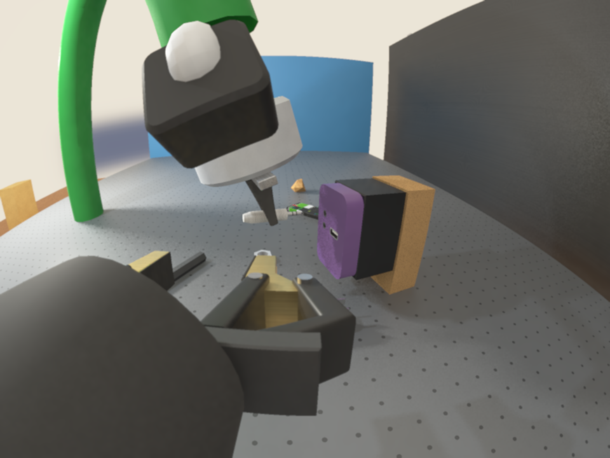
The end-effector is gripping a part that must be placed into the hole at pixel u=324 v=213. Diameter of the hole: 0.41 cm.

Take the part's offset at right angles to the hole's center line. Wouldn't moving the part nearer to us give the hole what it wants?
Yes

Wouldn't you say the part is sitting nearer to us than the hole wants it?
No

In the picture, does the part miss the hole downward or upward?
It misses upward in the picture.

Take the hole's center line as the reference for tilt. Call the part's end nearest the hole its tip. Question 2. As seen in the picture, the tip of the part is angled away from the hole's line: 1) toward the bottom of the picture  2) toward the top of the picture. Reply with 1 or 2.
1

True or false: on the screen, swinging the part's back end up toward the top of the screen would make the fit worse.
True

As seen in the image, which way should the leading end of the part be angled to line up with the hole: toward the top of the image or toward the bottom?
top
